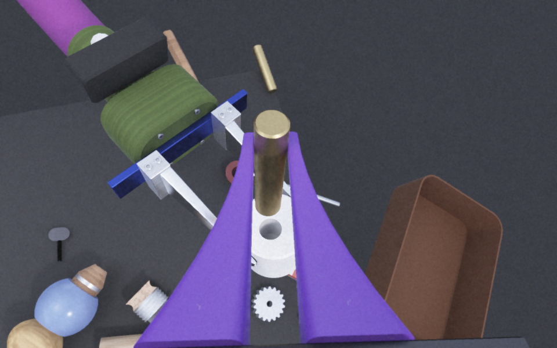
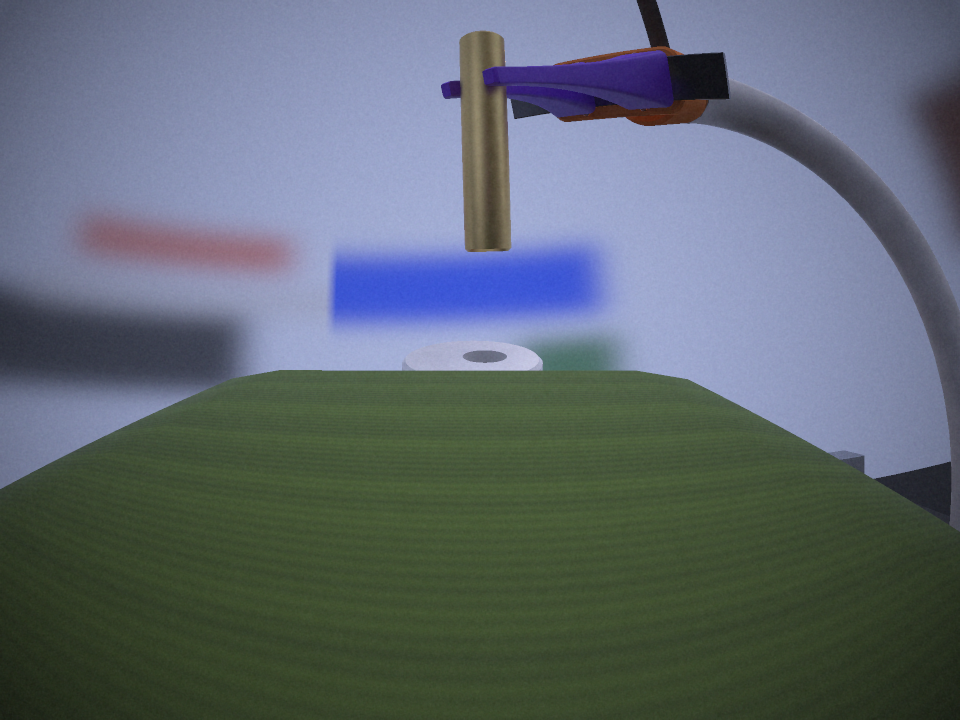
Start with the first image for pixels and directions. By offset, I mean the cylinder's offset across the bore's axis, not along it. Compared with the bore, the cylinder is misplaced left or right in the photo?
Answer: Left
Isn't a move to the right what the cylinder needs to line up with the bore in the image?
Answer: Yes
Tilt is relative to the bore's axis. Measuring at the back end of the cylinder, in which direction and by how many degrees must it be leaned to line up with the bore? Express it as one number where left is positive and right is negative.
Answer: +2°
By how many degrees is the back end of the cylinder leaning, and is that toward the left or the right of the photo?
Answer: 2°, toward the right.
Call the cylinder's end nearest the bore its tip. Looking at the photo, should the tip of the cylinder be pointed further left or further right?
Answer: It should be pointed further right.
